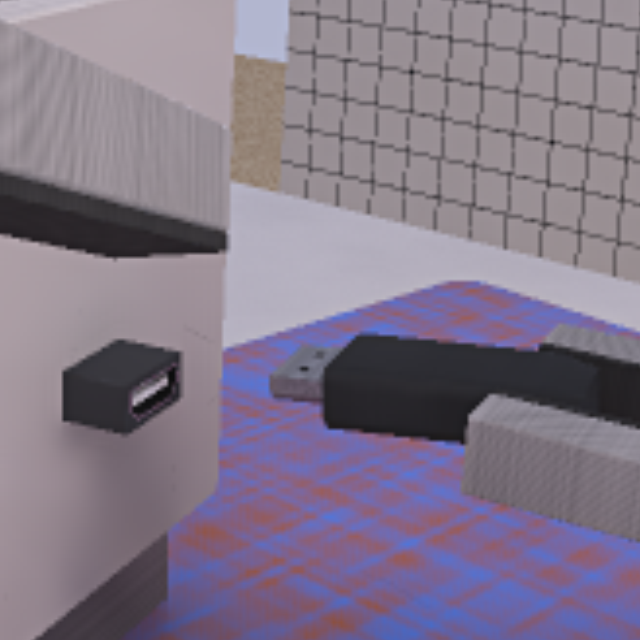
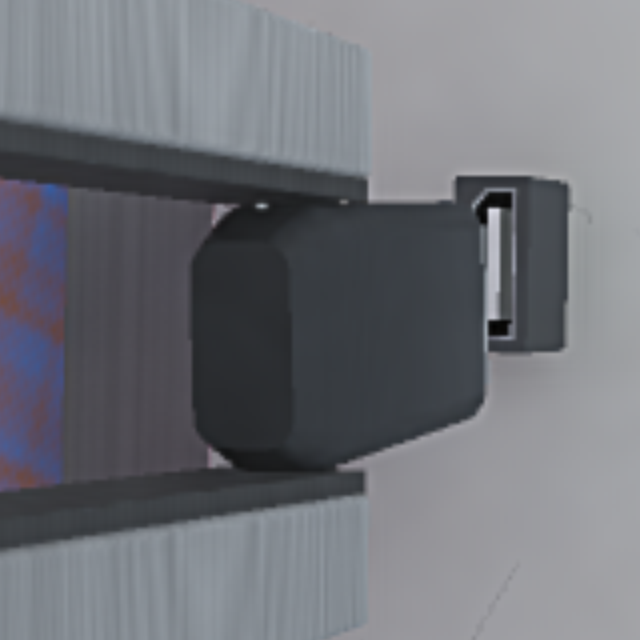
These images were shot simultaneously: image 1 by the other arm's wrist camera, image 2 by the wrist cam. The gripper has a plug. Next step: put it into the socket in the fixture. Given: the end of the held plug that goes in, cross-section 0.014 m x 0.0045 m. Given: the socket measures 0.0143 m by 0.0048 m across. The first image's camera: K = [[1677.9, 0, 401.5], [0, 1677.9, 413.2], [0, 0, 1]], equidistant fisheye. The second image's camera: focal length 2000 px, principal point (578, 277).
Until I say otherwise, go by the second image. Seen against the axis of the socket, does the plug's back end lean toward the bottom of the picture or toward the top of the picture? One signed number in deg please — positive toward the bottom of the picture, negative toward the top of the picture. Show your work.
Tip at (464, 305)
30 mm back along its center line: (335, 328)
If it were straight, that would be at (308, 306)
The difference has a component of 21.3 px toward the bottom of the picture
At about 13.32 px/mm, that's 21.3 / 13.32 = 1.6 mm
Its back end leans asin(1.6 / 30) = 3° that way, so its tip points toward the top of the picture
Answer: 3

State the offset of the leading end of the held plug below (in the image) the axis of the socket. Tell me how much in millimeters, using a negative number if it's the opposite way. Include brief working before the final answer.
Tip at (464, 305), socket at (490, 264)
Gap along the axis ≈ 20.3 mm
Pushed straight in, it lands at (545, 304)
Its miss has a component of 39.7 px toward the bottom of the picture
Scale that way ≈ 10.06 px/mm
Offset = 39.7 / 10.06 = 3.9 mm
Answer: 3.9

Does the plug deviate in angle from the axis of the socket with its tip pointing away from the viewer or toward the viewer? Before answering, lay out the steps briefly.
Tip at (464, 305)
30 mm back along its center line: (335, 328)
If it were straight, that would be at (308, 306)
The difference has a component of 27.1 px toward the viewer
At about 11.96 px/mm, that's 27.1 / 11.96 = 2.3 mm
Its back end leans asin(2.3 / 30) = 4° that way, so its tip points away from the viewer
Answer: away

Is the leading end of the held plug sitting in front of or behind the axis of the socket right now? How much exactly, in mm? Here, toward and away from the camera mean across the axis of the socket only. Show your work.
The second image: tip at (464, 305), socket at (490, 264)
The first image: tip at (285, 373), socket at (154, 392)
Let g be the gap along the axis, d the offset away from the second image's camera, and s the offset downward in the second image
s ≈ 3.9 mm
In the second image it looks 2.1 mm out along the axis: 0.38 g + 0.92 d - 0.02 s = 2.1
In the first image it looks 18.7 mm out along the axis: 0.9 g + 0.19 d + 0.4 s = 18.7
Solving: g = 20.3 mm, d = -6.0 mm
Answer: 6.0 mm in front
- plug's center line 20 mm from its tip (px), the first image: (412, 387)
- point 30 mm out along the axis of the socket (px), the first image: (332, 431)
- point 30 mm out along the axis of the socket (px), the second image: (357, 258)
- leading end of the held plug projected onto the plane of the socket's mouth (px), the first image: (167, 348)

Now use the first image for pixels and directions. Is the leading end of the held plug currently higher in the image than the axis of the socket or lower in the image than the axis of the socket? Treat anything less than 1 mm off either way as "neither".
higher

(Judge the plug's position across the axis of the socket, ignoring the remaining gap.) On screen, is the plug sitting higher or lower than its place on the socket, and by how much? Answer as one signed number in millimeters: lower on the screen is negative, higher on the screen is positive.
+7.0 mm

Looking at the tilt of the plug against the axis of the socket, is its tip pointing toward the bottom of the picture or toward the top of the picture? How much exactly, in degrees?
5° down

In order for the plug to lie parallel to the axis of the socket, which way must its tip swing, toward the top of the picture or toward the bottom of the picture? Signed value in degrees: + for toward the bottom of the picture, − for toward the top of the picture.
-5
